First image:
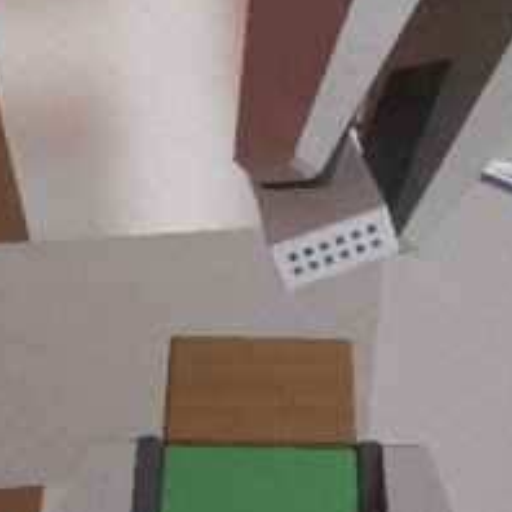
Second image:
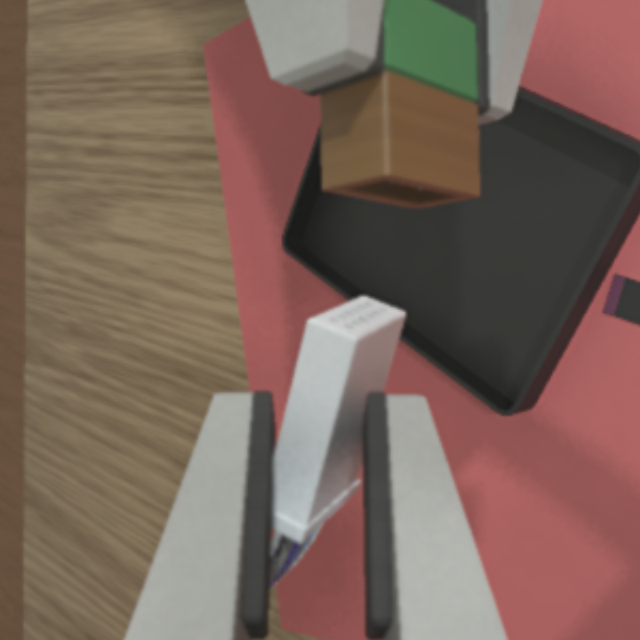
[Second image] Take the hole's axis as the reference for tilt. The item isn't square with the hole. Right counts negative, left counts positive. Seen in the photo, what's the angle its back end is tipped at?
16°

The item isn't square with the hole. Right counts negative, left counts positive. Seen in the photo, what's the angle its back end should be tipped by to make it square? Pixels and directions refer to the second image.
-16°

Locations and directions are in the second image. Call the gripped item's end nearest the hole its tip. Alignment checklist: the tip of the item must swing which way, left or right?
left

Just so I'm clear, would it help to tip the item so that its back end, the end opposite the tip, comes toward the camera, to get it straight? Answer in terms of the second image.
Yes

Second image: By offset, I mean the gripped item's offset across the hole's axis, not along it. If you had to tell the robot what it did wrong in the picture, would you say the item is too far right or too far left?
I'd say it's too far left.

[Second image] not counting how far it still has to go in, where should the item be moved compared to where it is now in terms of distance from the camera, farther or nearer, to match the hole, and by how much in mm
farther, 6 mm

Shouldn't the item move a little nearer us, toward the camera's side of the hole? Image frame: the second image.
No

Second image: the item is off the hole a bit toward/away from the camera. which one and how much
toward, 6 mm
